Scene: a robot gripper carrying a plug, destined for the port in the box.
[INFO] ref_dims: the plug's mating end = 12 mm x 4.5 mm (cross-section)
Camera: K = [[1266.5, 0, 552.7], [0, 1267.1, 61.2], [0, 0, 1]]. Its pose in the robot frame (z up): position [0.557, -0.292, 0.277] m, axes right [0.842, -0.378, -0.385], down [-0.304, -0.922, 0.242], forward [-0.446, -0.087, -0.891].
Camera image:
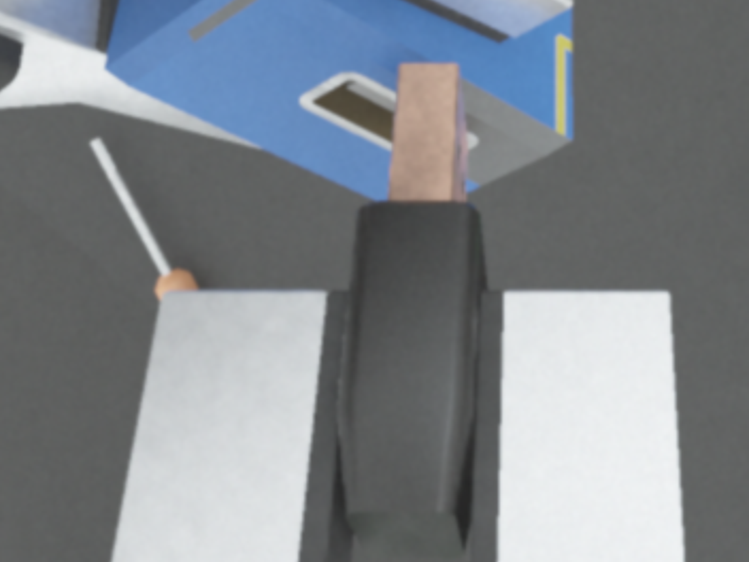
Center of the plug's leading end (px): (435, 105)
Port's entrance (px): (391, 121)
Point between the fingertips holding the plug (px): (422, 318)
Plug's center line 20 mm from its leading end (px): (419, 352)
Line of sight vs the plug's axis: 58 degrees
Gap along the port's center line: 0.3 mm
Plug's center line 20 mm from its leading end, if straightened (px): (419, 352)
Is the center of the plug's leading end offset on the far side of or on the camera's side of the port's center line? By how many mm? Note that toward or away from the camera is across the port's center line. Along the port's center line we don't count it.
3.4 mm to the camera's side
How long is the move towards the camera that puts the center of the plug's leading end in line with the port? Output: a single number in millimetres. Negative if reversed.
-3.4
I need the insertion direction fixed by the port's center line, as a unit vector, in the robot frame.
[0.00, 0.71, -0.70]
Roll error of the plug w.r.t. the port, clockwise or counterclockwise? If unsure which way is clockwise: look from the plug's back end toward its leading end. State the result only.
Clockwise
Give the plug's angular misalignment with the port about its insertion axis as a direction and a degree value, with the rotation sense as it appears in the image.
clockwise 43 deg
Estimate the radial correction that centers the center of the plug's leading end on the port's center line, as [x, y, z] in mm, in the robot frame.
[-4.8, -0.3, -0.3]
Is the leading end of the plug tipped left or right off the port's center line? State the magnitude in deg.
0 degrees
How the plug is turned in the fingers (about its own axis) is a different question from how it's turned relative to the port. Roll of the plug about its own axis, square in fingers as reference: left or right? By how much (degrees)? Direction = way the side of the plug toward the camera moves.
0 degrees
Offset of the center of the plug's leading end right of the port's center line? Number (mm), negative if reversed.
3.3
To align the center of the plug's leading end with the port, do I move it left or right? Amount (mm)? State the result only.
3.3 mm left
